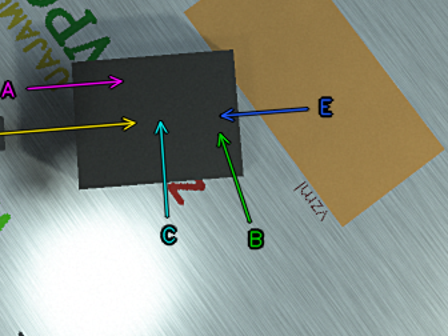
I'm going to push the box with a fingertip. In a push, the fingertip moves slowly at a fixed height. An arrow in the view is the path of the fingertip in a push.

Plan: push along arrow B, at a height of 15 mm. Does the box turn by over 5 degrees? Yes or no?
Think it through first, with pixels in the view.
The push goes from (249, 221) to (220, 134).
In the view, it goes mostly up.
The center of mass is at (159, 120).
The push's line passes right of the center of mass.
Pushing up, right of the center of mass, turns it counterclockwise.
Answer: Yes
